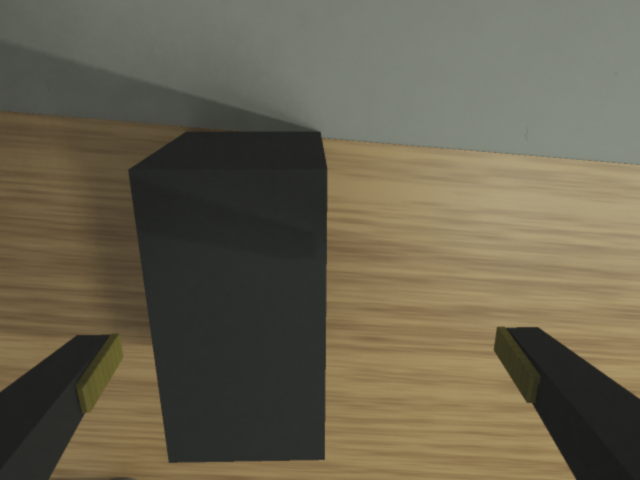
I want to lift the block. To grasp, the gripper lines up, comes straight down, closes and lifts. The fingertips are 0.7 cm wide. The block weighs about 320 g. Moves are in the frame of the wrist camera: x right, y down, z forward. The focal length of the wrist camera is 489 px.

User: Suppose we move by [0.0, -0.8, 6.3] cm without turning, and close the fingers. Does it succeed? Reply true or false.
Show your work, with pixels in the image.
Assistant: Open fingertips: [192, 285] and [434, 281]
Their height above the table: 3.3 cm
Way in: a finger hits the block at [164, 342].
Answer: false

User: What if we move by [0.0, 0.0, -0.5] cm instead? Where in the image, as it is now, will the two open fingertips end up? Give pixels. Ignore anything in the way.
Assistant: [112, 350] and [502, 342]

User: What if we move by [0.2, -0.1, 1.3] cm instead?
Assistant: [150, 330] and [485, 324]

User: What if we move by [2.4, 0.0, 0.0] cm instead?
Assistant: [224, 344] and [594, 337]
